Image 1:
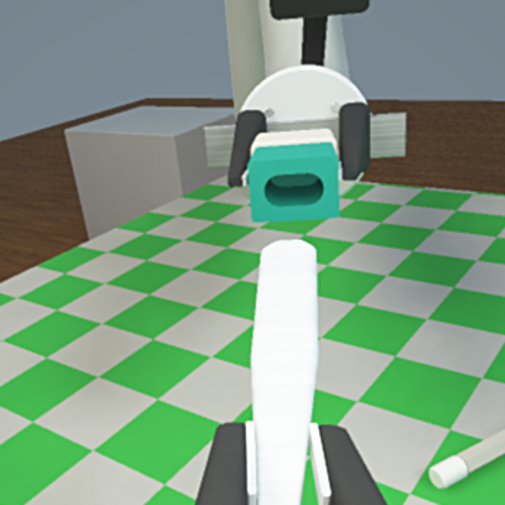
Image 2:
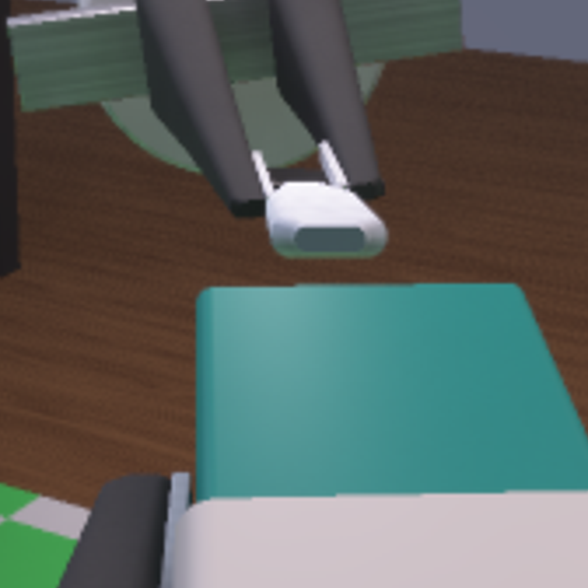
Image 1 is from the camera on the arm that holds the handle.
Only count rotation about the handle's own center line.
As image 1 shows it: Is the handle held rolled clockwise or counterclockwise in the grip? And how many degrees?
counterclockwise, 9°
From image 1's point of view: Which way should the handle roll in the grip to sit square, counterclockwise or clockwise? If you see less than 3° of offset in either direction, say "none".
clockwise
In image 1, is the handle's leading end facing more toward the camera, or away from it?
away
